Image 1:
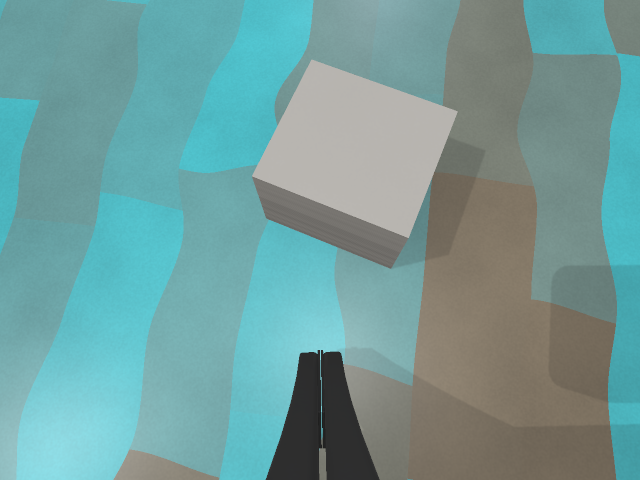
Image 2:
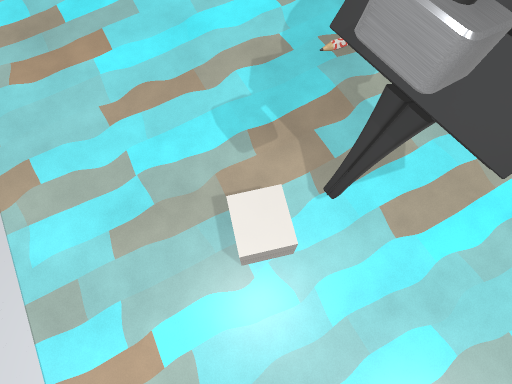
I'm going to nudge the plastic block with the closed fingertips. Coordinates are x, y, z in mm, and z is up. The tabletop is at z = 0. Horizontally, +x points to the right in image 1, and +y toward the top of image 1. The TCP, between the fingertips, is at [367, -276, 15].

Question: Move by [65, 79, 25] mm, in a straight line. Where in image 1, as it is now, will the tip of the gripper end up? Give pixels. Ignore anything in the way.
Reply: [571, 46]

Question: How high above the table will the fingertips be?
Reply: 40 mm

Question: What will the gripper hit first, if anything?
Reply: The plastic block
